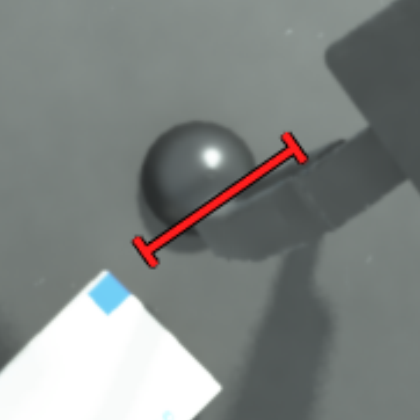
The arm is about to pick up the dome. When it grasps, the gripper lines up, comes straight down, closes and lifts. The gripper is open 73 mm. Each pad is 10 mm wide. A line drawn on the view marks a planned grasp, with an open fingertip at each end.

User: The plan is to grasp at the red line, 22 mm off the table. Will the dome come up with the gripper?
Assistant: No.
